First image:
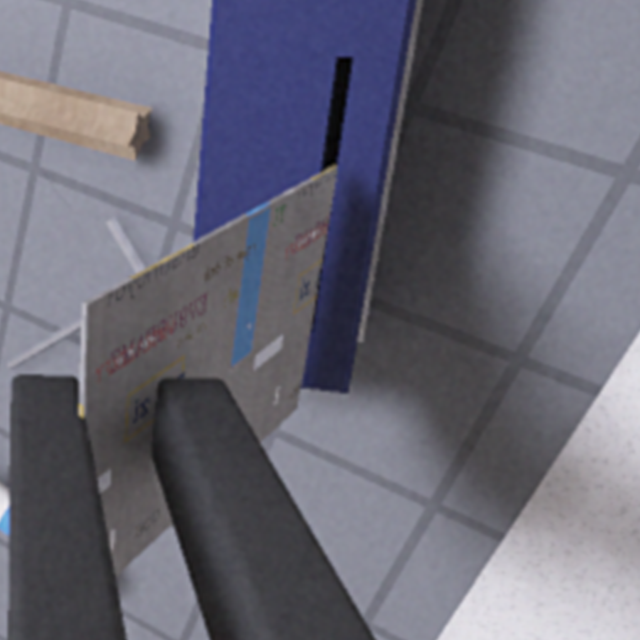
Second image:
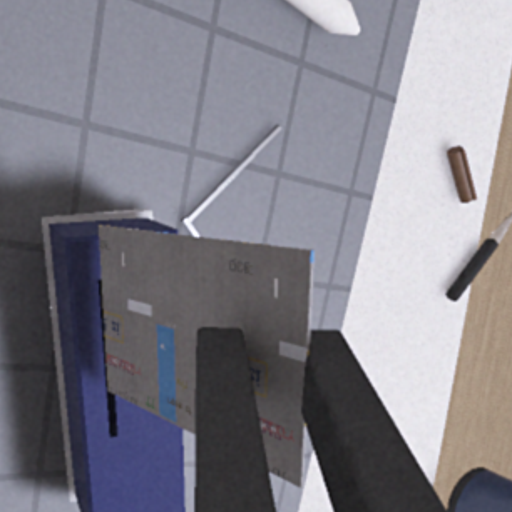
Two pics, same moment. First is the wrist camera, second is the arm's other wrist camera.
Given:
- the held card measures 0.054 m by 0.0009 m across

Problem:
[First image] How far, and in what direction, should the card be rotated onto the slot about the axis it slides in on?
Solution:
1.5 degrees counterclockwise
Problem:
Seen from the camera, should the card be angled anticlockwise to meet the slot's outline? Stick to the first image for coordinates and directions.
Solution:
Yes
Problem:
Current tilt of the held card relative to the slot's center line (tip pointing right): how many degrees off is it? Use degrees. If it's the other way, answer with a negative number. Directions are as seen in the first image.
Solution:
18.5
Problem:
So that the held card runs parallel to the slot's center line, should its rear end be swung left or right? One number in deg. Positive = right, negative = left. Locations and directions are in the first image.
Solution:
18.5
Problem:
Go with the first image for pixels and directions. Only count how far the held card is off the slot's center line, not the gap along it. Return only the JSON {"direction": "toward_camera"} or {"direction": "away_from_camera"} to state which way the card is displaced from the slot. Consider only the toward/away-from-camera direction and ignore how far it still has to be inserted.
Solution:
{"direction": "away_from_camera"}
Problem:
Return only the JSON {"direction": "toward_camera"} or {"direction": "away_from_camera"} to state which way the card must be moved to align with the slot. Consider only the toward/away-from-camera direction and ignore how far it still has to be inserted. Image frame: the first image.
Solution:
{"direction": "toward_camera"}
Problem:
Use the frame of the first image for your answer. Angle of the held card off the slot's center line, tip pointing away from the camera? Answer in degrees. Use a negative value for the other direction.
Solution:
-3.4
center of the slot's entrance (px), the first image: (323, 204)
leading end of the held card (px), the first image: (314, 295)
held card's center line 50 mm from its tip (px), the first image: (197, 383)
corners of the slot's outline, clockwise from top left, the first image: (336, 56), (353, 56), (312, 334), (297, 332)
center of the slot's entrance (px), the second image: (108, 361)
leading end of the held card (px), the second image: (104, 311)
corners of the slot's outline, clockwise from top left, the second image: (98, 279), (107, 278), (118, 436), (109, 437)
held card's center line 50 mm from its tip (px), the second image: (202, 342)
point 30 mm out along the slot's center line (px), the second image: (130, 393)
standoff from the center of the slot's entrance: 3.0 mm
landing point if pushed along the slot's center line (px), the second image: (102, 309)
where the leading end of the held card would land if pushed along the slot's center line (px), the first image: (315, 291)
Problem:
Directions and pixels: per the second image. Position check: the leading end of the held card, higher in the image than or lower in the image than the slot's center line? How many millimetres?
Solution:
higher, 18.3 mm
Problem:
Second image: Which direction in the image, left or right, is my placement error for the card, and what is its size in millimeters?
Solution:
Left, 1.3 mm
